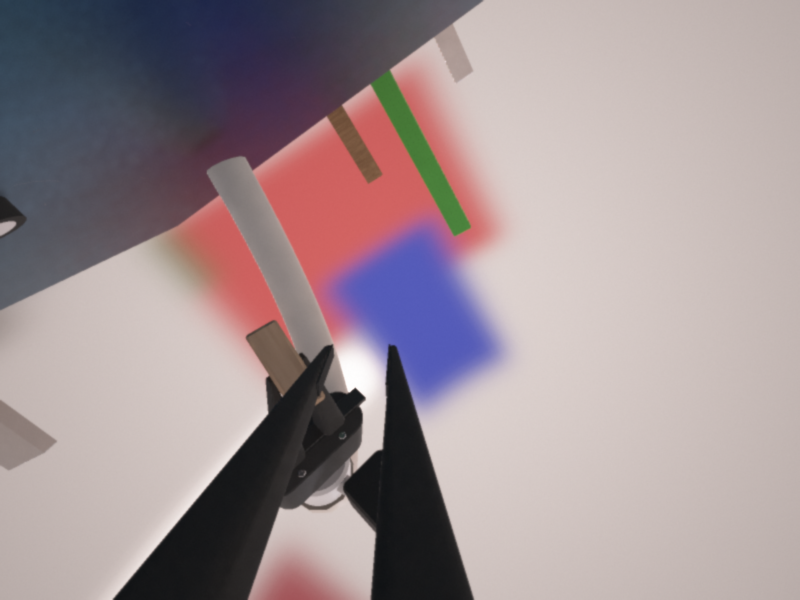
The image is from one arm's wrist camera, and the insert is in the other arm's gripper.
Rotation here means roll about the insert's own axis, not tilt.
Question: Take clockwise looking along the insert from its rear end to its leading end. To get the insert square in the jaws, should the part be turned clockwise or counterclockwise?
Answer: clockwise

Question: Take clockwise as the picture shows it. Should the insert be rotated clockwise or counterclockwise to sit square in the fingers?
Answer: counterclockwise

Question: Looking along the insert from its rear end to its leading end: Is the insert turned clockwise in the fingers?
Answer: no

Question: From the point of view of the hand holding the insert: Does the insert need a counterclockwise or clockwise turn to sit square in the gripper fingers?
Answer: clockwise
